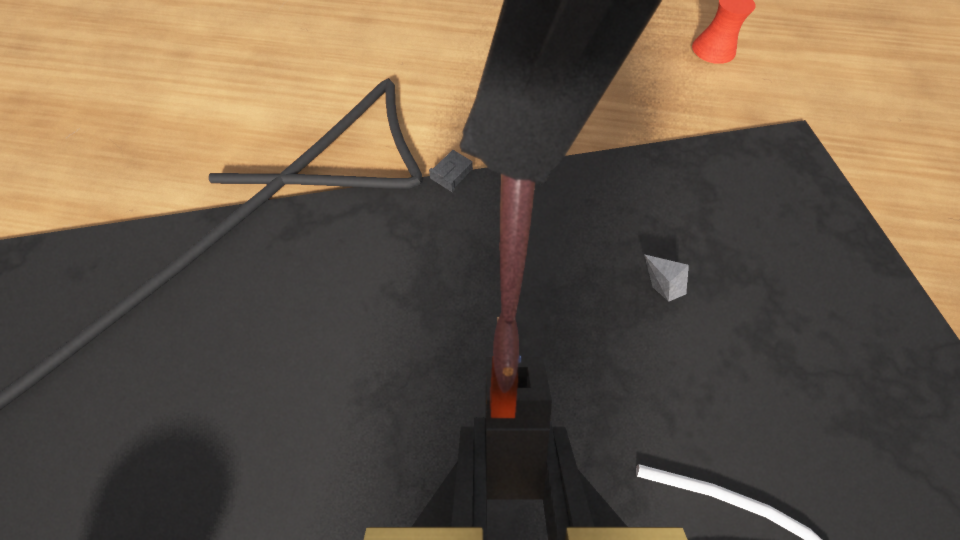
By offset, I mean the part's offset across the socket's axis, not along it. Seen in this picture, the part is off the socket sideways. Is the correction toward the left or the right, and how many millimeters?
Toward the right, 2 mm
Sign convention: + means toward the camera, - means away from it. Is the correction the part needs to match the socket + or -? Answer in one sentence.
The correction is -.
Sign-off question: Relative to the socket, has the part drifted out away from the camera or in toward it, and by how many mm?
In toward the camera, 8 mm
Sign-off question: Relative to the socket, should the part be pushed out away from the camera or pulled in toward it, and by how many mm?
Out away from the camera, 8 mm
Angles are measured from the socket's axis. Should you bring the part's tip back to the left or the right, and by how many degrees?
The right, 2°
